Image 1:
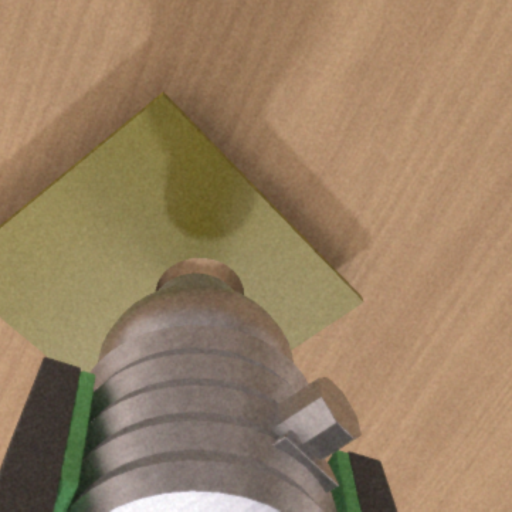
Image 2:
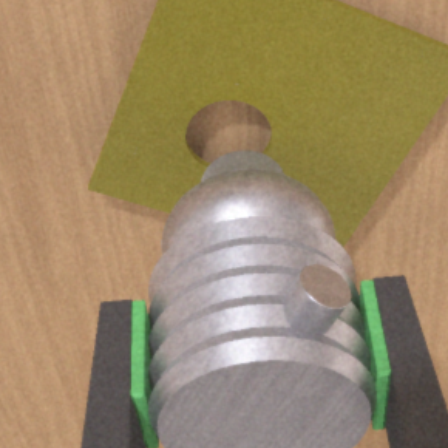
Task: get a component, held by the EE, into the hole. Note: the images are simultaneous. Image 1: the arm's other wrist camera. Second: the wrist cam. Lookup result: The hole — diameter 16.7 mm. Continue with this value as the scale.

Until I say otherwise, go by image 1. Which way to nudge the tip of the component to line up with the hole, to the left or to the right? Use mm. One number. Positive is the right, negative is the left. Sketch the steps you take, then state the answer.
Tip at (195, 309), hole at (199, 295)
Gap along the axis ≈ 9.4 mm
Pushed straight in, it lands at (196, 277)
Its miss has a component of 3.6 px to the left
Scale that way ≈ 5.37 px/mm
Offset = 3.6 / 5.37 = 0.7 mm
=> 0.7
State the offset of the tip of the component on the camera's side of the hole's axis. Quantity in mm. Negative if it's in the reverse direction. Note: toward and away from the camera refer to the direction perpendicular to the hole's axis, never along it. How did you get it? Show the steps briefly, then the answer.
Image 1: tip at (195, 309), hole at (199, 295)
Image 2: tip at (243, 182), hole at (228, 137)
Let g be the gap along the axis, d the offset away from image 1's camera, and s the offset to the right in image 1
s ≈ -0.7 mm
In image 1 it looks 2.5 mm out along the axis: 0.6 g + 0.8 d = 2.5
In image 2 it looks 8.3 mm out along the axis: 0.6 g - 0.74 d + 0.31 s = 8.3
Solving: g = 9.4 mm, d = -3.9 mm
=> 3.9
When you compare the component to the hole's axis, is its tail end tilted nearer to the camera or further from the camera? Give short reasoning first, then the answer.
Tip at (195, 309)
30 mm back along its center line: (195, 435)
If it were straight, that would be at (194, 440)
The difference has a component of 4.6 px nearer to the camera
At about 5.23 px/mm, that's 4.6 / 5.23 = 0.9 mm
Its tail end leans asin(0.9 / 30) = 2° that way, so its tip points further from the camera
=> Nearer
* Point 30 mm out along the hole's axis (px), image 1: (199, 412)
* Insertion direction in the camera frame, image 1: [0.00, -0.43, 0.90]
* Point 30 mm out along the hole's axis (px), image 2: (236, 245)
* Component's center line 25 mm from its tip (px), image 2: (251, 279)
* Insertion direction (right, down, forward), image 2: [-0.06, -0.78, 0.62]
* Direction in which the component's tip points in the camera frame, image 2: [-0.07, -0.80, 0.60]
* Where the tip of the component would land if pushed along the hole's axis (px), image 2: (240, 150)
